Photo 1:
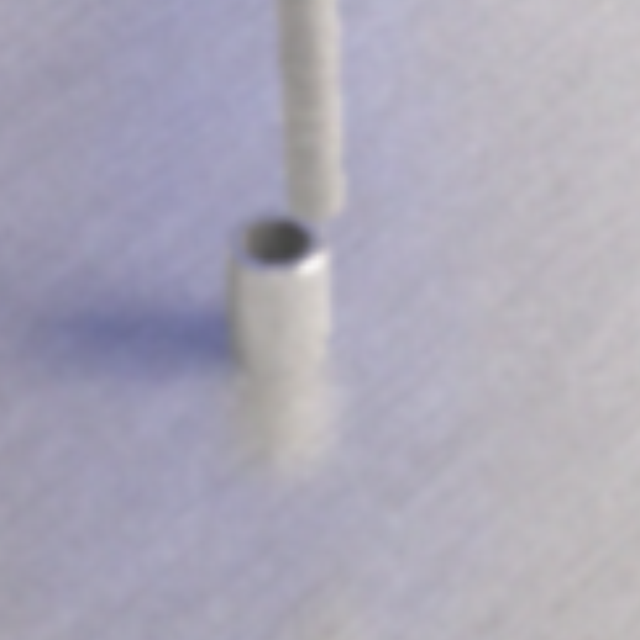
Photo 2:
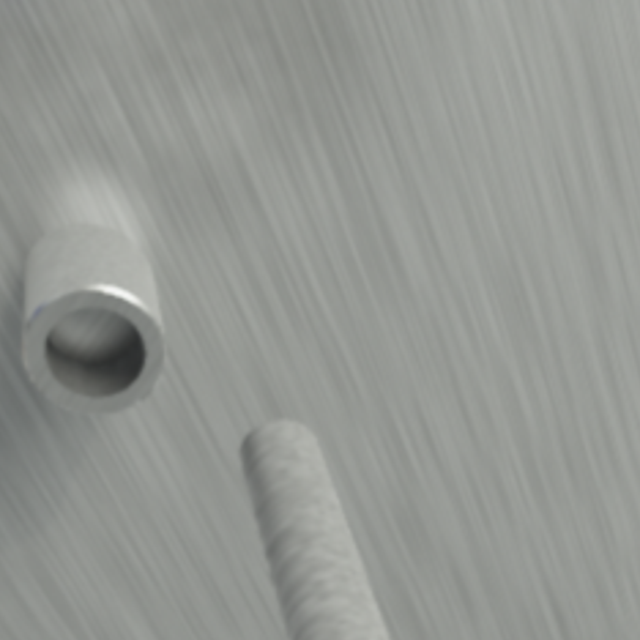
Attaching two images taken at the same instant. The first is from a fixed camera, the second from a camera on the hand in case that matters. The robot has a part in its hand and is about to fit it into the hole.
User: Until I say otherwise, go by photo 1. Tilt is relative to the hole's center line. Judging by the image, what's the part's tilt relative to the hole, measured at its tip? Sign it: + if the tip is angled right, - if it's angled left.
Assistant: 2.0°
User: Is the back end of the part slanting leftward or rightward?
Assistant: It slants leftward.
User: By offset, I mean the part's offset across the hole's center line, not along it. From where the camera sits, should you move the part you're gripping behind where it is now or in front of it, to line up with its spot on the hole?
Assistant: Behind
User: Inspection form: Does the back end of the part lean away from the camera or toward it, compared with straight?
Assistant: The back end leans 2.0° toward the camera.
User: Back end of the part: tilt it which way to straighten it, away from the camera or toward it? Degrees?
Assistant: Away from the camera, 2.0°
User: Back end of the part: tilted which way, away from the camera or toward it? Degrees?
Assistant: Toward the camera, 2.0°
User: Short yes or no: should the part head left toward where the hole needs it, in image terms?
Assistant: Yes
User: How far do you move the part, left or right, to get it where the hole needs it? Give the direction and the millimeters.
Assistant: 6.6 mm left
